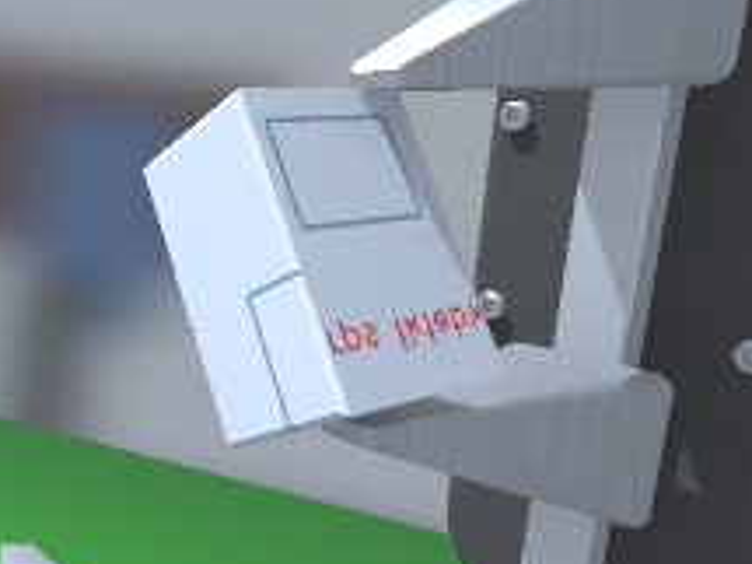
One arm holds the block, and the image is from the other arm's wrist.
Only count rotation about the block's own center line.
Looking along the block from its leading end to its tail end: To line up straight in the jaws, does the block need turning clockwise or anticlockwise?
clockwise
